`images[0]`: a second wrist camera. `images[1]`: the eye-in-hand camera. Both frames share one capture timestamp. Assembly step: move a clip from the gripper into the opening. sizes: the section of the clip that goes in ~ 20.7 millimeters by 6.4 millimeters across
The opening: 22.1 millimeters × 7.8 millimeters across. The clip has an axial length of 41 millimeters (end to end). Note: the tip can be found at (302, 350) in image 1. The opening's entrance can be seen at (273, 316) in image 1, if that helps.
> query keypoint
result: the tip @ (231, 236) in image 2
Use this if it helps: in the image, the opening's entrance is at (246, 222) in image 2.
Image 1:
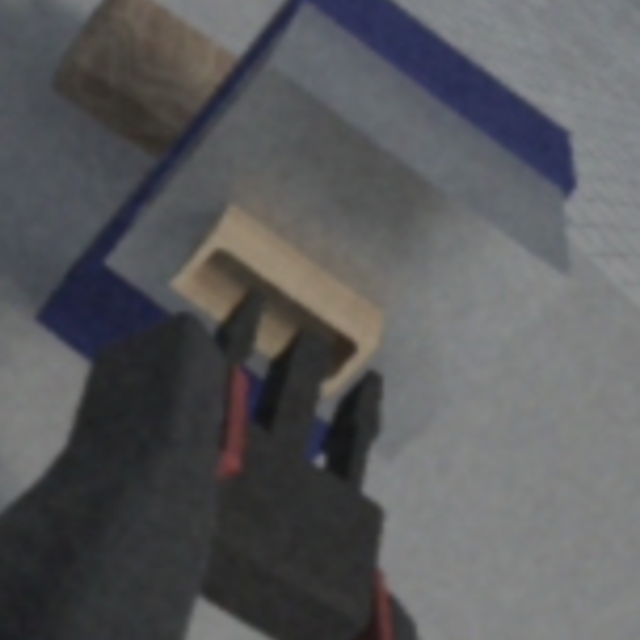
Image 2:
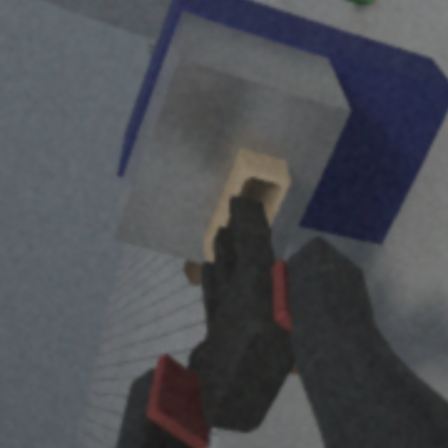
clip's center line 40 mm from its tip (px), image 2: (253, 383)
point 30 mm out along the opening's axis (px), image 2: (258, 315)
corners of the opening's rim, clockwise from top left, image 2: (247, 175), (283, 184), (246, 265), (212, 256)
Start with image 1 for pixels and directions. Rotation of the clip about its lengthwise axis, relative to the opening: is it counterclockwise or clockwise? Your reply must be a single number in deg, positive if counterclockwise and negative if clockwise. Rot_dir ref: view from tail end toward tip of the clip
0
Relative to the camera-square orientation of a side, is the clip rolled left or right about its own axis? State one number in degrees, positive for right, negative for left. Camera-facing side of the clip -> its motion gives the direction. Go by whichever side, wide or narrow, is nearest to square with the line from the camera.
+22
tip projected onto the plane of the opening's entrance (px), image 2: (228, 205)
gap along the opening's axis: 11.3 mm
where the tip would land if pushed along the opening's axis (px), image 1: (316, 304)
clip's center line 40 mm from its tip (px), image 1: (232, 578)
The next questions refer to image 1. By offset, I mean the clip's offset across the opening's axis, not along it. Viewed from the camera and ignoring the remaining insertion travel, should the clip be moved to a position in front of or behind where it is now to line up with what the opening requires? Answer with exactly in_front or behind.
behind
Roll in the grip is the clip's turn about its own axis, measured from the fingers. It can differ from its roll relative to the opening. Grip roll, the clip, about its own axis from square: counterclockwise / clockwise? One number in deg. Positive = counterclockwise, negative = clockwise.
+25
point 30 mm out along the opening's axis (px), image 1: (223, 452)
